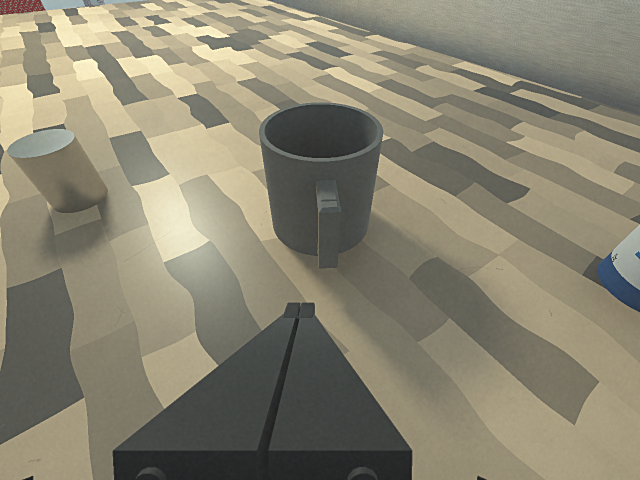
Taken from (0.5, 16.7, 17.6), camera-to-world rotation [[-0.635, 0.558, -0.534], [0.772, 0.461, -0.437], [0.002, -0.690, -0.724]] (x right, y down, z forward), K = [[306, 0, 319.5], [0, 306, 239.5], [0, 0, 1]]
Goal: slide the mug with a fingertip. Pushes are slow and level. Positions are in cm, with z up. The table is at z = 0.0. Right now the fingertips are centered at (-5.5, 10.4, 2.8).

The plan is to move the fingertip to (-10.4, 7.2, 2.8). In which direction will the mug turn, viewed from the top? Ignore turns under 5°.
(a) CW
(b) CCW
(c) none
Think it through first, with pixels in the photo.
The push goes from (301, 313) to (313, 236).
In the photo, it goes mostly up.
The center of mass is at (321, 191). Projected to the push's height, it's at (321, 198).
The push's line passes through the center of mass.
Pushing up, through the center of mass, slides it with almost no turn.
Answer: c
